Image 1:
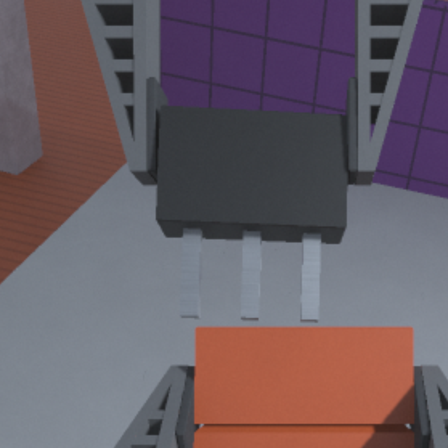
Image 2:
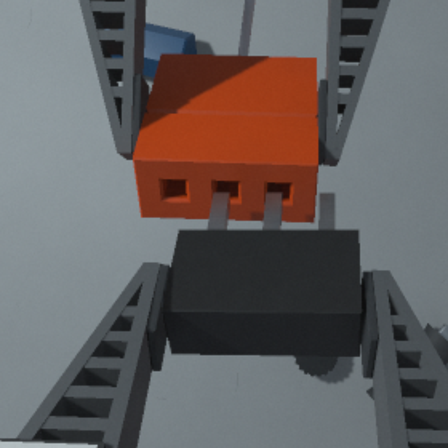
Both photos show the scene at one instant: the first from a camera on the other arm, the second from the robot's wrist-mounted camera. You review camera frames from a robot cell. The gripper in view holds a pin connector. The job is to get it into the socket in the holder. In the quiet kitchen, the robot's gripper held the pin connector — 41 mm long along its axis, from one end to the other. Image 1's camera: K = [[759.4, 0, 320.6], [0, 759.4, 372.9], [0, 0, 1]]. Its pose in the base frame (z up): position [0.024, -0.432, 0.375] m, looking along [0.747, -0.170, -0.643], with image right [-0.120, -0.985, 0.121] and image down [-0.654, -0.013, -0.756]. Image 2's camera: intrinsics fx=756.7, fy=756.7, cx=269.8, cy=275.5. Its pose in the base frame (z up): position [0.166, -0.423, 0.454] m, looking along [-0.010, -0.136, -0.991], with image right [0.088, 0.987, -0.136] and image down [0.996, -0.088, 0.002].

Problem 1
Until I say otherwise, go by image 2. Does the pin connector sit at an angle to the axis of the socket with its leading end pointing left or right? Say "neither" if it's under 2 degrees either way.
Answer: neither
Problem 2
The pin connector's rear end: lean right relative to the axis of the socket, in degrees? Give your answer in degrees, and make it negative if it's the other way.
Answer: -1
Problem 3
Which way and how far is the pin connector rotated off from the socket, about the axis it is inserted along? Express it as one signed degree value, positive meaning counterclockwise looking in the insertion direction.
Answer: +4°
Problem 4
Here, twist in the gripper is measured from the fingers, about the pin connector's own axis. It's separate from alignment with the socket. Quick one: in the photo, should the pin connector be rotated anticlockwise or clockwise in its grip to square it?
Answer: It should be rotated clockwise in its grip.
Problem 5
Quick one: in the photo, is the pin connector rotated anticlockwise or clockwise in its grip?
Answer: It's rotated anticlockwise in its grip.
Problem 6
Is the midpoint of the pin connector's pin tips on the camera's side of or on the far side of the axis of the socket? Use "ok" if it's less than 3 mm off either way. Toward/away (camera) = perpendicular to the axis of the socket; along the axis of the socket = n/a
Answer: ok
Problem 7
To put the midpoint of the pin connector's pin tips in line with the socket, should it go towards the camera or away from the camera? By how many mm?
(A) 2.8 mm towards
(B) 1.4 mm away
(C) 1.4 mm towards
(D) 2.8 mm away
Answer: B
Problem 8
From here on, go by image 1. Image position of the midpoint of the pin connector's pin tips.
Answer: (249,318)
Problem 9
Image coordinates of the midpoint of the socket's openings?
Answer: (305,332)
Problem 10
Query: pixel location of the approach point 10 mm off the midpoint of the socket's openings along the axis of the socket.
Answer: (305,283)
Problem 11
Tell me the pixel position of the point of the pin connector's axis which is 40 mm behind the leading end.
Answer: (256,125)
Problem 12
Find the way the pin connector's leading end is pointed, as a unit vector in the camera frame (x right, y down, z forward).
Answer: [-0.02, 1.00, -0.07]
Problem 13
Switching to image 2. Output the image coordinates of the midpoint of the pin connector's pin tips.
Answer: (274,199)
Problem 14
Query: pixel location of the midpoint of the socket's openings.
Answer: (226,192)
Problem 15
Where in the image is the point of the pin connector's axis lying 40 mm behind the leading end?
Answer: (262,332)
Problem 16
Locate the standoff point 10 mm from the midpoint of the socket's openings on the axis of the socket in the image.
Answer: (223,220)
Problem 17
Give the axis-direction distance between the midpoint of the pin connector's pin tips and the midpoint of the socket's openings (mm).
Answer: 2.6 mm
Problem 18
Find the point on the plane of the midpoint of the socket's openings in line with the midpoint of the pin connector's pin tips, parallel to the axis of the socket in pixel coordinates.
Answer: (274,191)
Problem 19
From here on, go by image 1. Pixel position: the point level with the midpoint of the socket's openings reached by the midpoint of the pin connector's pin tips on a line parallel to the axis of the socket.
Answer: (249,331)
